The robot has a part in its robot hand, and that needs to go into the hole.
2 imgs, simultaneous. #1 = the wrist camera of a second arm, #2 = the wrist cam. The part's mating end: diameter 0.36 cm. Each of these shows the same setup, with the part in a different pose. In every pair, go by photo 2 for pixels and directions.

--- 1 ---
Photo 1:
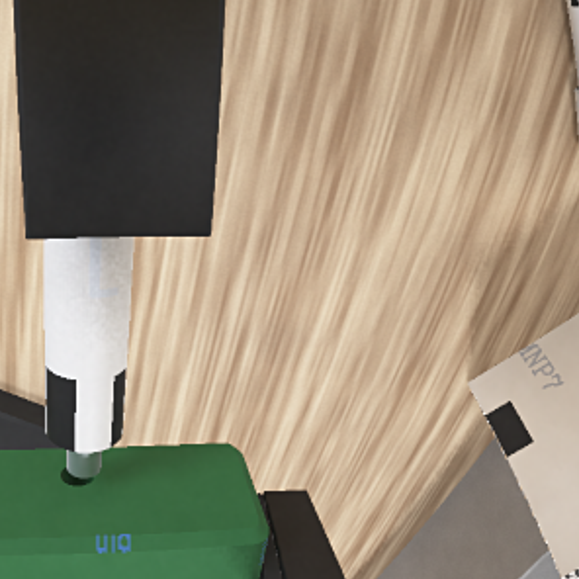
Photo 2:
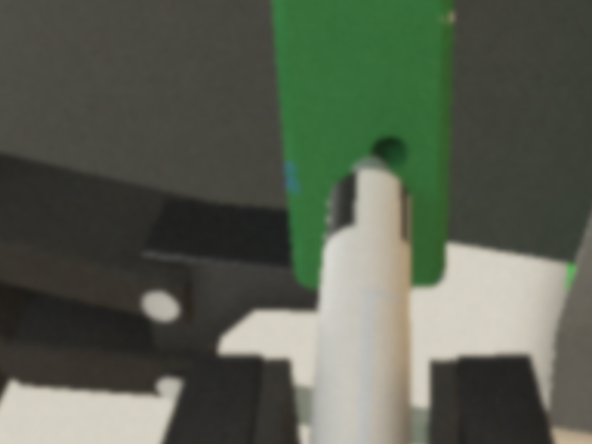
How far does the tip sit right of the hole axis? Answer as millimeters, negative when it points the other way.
-1.8
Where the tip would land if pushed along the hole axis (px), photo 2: [371, 158]

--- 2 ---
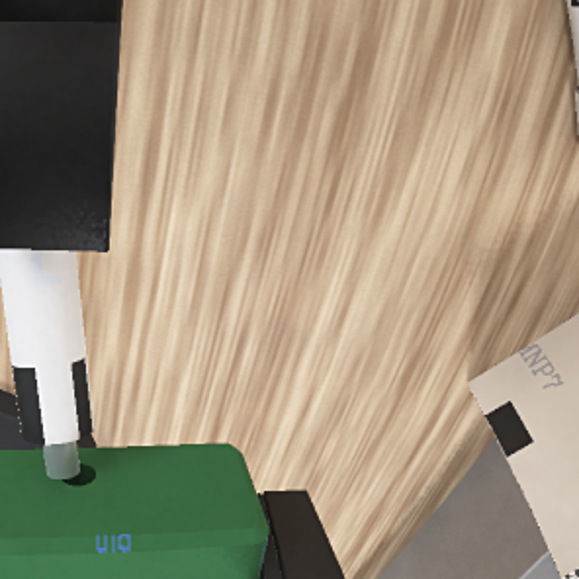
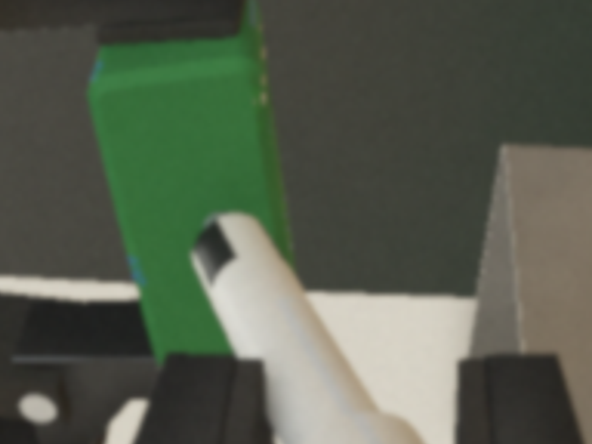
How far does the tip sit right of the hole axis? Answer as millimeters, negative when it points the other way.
-0.7
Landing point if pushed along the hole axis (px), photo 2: [219, 224]

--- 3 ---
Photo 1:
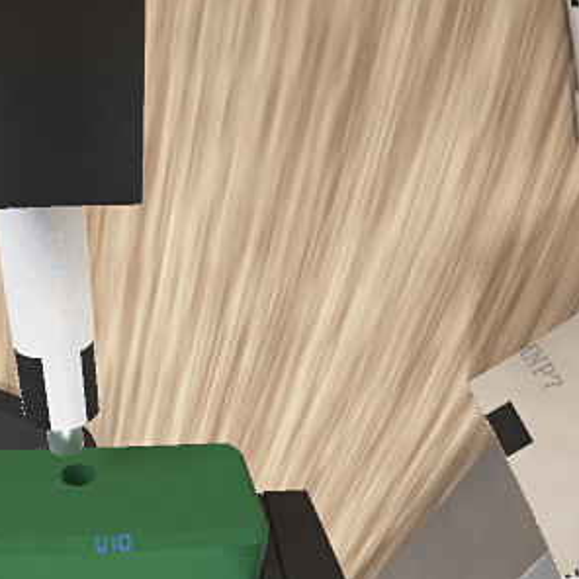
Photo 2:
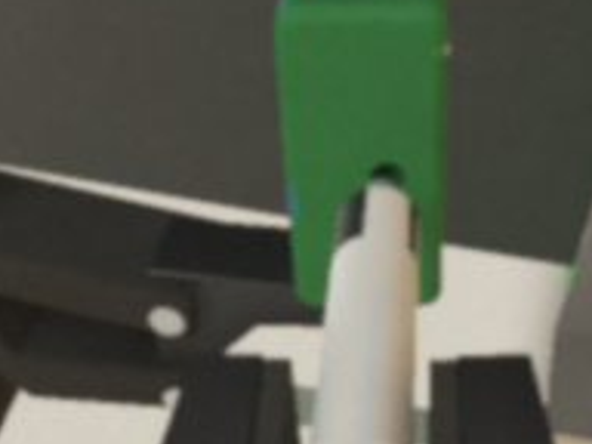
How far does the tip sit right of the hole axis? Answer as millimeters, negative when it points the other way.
-0.6
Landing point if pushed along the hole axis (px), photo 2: [381, 169]

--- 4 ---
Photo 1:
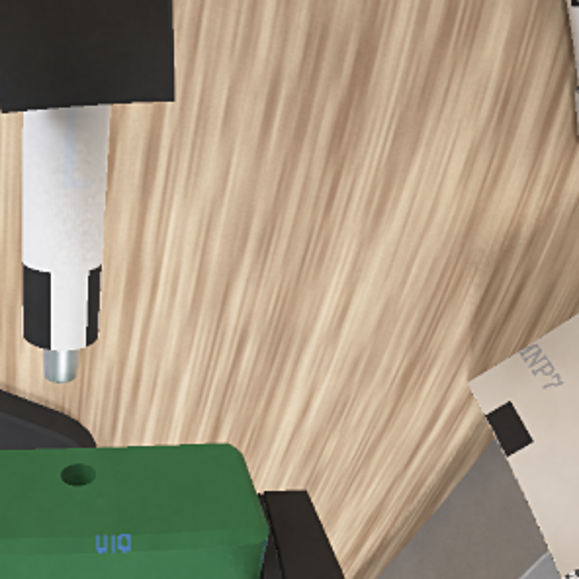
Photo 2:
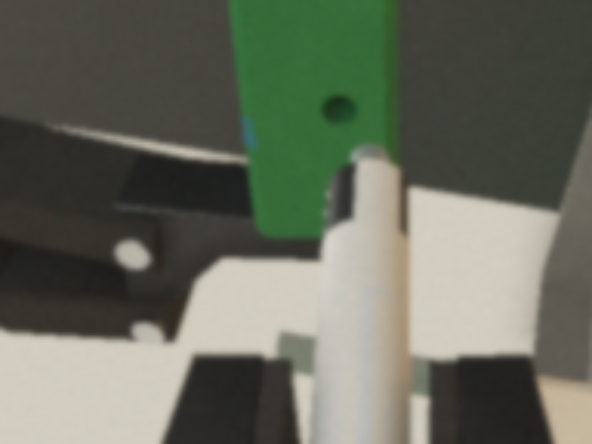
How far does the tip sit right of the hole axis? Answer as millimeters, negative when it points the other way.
3.4
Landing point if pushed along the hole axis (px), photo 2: [372, 98]

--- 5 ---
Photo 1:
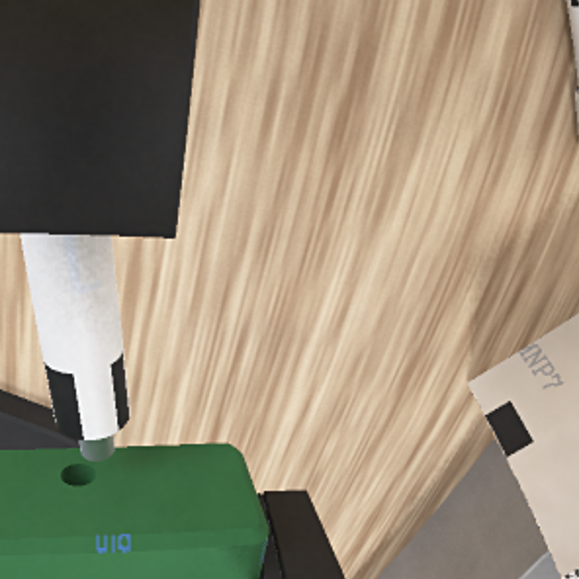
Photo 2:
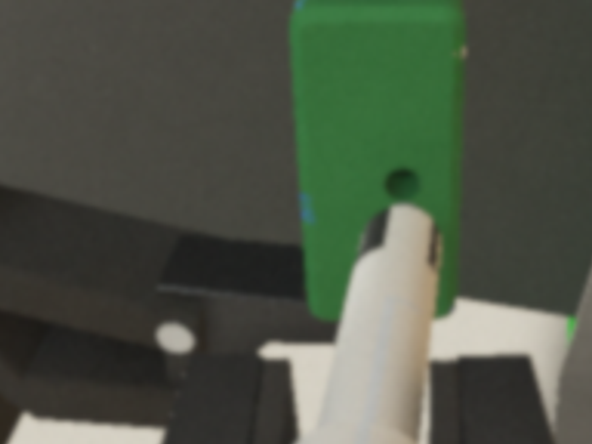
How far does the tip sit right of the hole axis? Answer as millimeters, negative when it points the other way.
0.3
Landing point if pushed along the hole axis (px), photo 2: [405, 202]
